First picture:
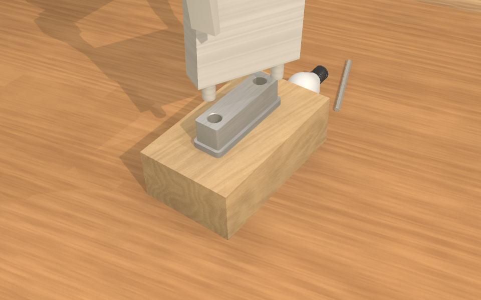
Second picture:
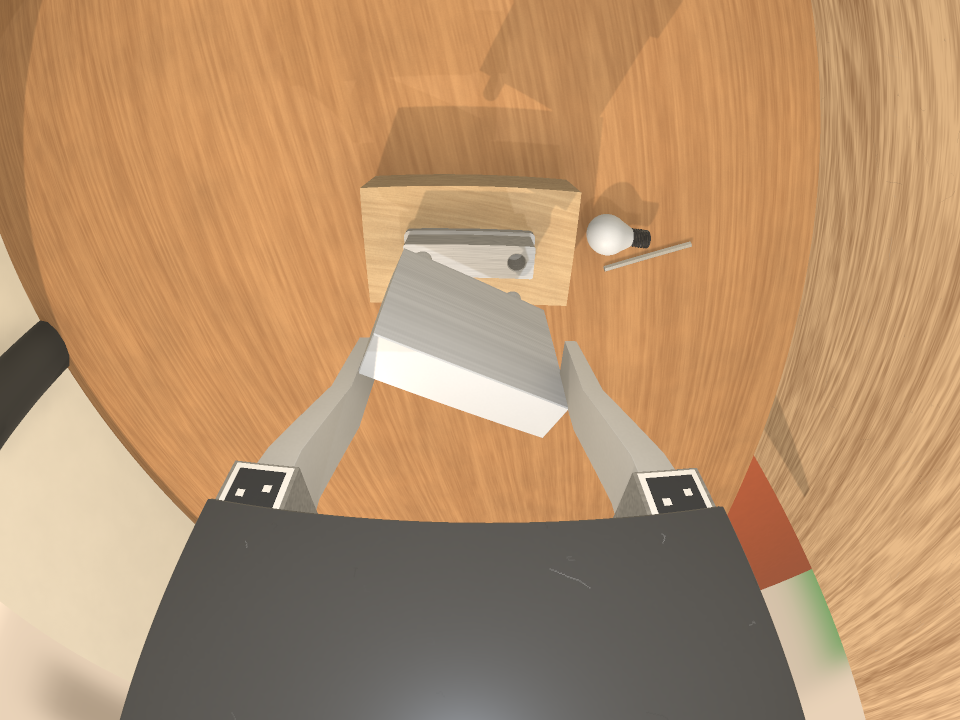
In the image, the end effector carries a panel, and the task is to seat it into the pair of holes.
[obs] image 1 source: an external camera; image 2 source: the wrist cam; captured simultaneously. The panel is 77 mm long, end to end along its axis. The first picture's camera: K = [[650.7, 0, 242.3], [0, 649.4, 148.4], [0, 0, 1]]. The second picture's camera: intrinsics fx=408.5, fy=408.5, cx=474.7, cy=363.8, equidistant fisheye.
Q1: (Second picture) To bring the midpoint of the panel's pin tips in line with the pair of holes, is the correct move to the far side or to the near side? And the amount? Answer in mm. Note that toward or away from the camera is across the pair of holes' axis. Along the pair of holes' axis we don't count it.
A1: near side, 4.4 mm

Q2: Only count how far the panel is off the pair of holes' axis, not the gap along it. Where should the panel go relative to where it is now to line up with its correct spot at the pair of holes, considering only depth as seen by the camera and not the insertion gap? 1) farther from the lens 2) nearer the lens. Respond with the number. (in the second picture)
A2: 2

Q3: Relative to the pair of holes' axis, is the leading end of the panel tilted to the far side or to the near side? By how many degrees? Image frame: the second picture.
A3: near side, 3 deg

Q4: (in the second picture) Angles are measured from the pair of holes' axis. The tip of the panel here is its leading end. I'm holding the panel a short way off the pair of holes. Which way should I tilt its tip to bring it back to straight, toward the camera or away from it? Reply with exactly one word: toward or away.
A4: away

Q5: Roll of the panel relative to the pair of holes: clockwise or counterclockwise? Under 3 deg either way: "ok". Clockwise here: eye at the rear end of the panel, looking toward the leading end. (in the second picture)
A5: clockwise

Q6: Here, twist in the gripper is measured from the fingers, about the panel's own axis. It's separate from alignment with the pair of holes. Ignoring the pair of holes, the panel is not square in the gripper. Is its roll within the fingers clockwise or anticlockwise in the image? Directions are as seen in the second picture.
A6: Clockwise

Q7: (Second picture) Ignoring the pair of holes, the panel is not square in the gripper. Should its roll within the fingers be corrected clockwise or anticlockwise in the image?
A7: Anticlockwise

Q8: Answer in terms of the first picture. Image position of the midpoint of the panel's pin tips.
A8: (243, 87)

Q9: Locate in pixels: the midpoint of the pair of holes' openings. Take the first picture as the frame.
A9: (238, 98)

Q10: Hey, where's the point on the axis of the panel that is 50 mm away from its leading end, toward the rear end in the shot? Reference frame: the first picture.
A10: (244, 15)

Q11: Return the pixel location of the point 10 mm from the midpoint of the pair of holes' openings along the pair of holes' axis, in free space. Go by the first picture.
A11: (237, 85)

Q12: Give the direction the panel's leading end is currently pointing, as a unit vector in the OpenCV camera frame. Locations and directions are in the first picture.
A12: [-0.02, 0.72, 0.69]

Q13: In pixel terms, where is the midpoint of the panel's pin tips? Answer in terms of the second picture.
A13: (468, 278)

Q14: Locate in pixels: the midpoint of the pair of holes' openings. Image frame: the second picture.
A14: (469, 261)

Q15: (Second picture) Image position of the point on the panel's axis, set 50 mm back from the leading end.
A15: (467, 341)

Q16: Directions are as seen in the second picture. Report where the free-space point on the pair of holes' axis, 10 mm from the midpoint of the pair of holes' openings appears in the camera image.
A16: (469, 269)

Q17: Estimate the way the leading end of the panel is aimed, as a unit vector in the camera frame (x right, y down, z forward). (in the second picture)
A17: [-0.01, -0.62, 0.78]

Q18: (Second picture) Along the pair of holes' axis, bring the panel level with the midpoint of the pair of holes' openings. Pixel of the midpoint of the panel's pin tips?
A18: (469, 269)

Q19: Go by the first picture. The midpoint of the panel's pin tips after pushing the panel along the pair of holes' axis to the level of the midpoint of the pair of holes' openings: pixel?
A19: (243, 101)
